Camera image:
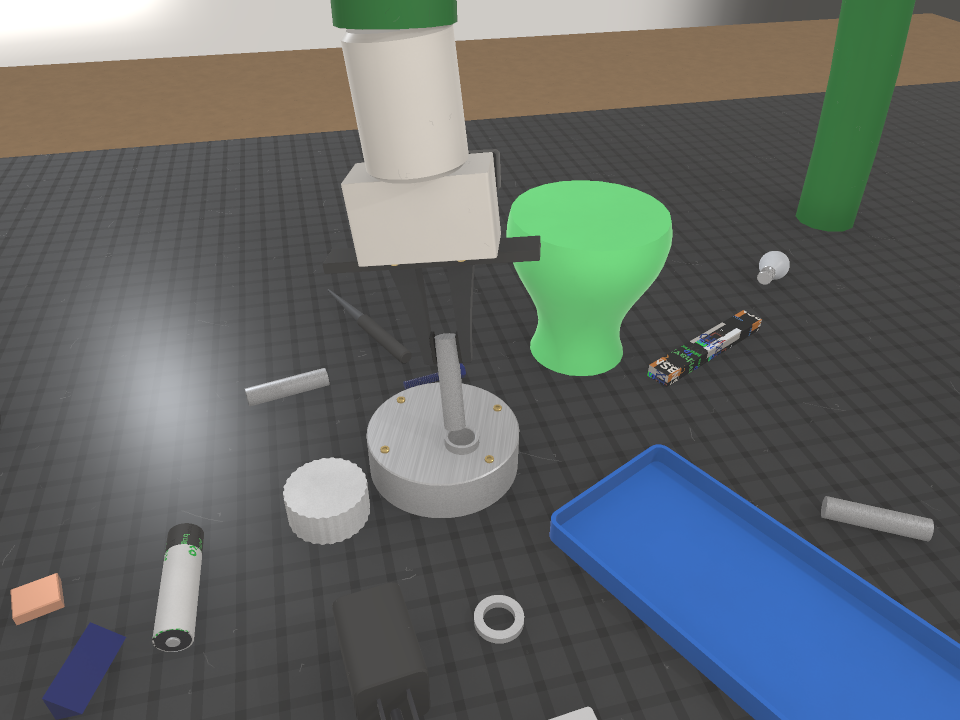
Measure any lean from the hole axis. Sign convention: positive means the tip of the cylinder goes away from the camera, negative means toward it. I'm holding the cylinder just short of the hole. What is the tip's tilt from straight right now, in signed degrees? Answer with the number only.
-19
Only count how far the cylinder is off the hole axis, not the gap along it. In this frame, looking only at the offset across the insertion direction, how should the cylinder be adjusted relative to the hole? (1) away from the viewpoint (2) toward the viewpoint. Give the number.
2
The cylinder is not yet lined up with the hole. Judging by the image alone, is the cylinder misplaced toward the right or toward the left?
Toward the left
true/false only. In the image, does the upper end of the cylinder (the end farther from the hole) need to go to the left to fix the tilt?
false
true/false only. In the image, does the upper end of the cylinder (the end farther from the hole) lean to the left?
true
